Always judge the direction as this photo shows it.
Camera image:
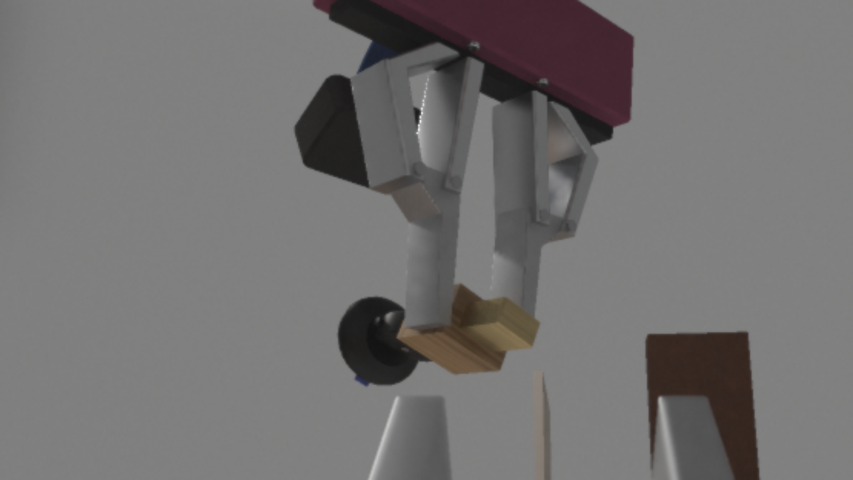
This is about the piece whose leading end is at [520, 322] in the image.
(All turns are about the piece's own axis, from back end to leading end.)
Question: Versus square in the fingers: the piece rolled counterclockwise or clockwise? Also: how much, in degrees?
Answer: Clockwise, 19°
